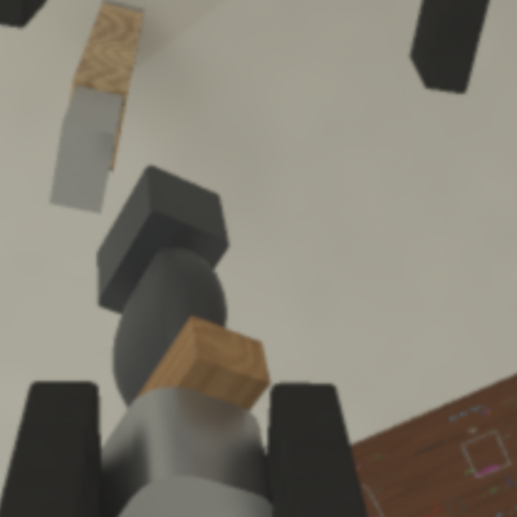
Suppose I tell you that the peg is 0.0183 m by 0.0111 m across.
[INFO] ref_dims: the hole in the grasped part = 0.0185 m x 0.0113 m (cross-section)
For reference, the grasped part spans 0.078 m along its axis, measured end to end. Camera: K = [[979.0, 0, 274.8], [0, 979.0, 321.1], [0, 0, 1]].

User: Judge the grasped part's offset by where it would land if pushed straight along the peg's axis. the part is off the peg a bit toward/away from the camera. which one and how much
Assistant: away, 1 mm
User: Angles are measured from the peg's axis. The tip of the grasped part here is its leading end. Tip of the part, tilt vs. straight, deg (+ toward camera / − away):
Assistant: 9°
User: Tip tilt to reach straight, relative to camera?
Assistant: 9° away from the camera.
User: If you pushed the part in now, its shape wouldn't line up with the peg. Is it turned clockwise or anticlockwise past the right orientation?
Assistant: It's turned clockwise past it.
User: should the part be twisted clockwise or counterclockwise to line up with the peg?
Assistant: counterclockwise
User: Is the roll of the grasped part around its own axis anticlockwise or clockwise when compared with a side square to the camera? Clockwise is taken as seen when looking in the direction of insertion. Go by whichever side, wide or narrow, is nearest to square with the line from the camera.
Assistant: clockwise
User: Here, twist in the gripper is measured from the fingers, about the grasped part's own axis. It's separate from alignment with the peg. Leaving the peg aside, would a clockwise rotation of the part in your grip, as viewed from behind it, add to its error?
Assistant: Yes
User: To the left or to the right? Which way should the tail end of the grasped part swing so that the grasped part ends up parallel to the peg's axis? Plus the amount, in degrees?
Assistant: 6 degrees left
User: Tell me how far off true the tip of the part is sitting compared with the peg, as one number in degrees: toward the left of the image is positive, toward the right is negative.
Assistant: 6°
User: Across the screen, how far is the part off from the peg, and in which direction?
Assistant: 17 mm to the right
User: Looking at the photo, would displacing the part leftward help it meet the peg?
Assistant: Yes
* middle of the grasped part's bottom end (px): (158, 225)
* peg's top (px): (82, 169)
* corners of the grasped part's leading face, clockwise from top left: (147, 162), (222, 195), (167, 282), (94, 254)
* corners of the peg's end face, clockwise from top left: (62, 122), (115, 134), (101, 214), (49, 203)
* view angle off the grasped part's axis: 33 degrees
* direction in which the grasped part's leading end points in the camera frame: [-0.15, -0.62, 0.77]
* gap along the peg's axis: 20 mm
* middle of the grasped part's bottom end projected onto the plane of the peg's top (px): (160, 188)
